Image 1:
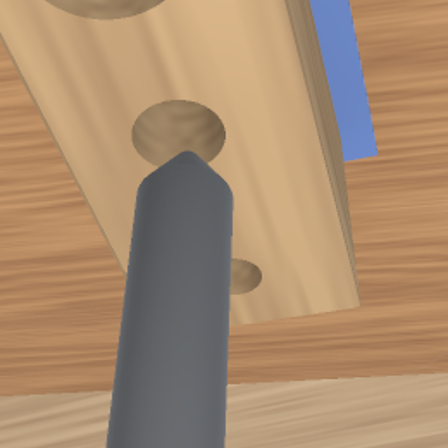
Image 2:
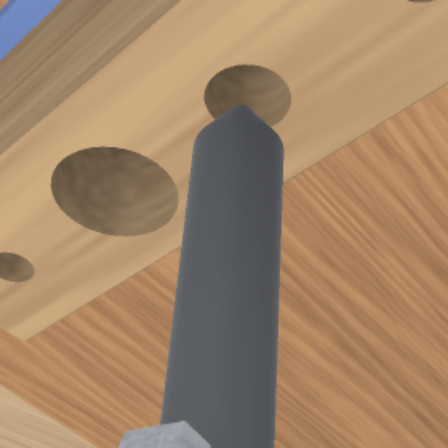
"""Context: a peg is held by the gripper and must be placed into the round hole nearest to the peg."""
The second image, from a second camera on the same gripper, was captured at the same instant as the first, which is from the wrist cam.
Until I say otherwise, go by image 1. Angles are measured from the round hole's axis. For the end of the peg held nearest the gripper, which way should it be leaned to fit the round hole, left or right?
right
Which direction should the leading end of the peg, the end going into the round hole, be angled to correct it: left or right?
left
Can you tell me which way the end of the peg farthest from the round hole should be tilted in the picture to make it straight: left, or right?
Right
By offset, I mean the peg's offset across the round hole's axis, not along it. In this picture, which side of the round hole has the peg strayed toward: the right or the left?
It has strayed toward the right.
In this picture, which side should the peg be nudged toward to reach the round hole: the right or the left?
It should be nudged toward the left.
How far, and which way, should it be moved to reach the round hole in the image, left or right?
1.2 mm left
